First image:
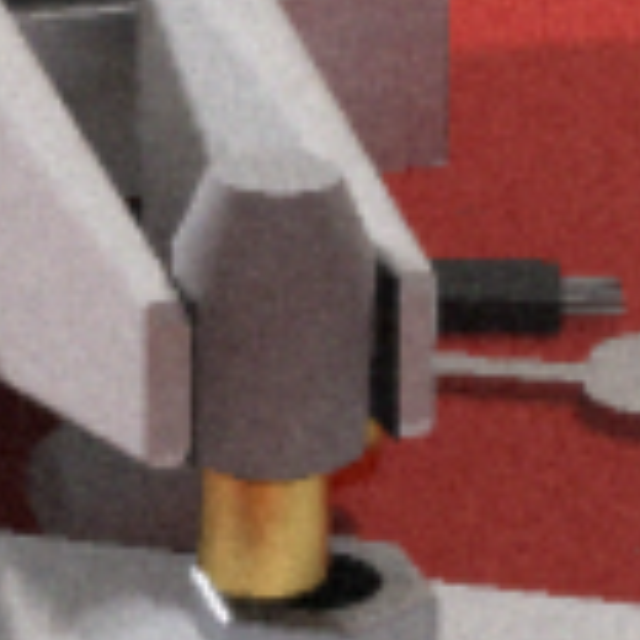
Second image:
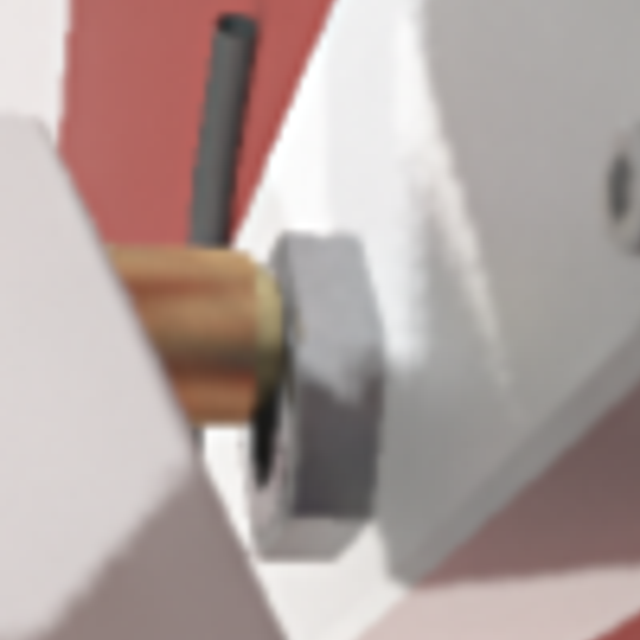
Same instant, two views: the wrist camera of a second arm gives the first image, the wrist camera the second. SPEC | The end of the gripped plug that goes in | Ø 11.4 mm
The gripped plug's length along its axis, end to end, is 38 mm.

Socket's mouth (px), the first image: (314, 580)
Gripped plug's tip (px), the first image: (261, 584)
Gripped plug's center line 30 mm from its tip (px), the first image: (272, 262)
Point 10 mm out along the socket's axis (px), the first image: (315, 475)
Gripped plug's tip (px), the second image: (272, 340)
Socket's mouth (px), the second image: (265, 398)
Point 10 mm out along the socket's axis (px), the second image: (114, 392)
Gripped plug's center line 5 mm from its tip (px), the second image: (194, 337)
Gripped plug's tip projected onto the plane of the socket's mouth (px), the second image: (276, 340)
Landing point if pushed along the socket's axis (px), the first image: (261, 587)
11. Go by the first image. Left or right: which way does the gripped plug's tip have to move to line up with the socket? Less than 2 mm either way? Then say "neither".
Right
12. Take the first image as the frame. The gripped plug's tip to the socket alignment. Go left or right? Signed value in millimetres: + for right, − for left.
4.7
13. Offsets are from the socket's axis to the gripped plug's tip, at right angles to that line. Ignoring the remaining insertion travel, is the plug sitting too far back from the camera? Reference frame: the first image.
No.
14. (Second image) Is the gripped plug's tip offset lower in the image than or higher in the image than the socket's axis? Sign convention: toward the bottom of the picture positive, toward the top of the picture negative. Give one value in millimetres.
-3.8
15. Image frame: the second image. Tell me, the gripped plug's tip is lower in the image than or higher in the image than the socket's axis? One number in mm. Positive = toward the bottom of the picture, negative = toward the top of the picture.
-3.8
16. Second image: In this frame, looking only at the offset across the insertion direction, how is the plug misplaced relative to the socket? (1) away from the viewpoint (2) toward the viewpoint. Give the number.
2
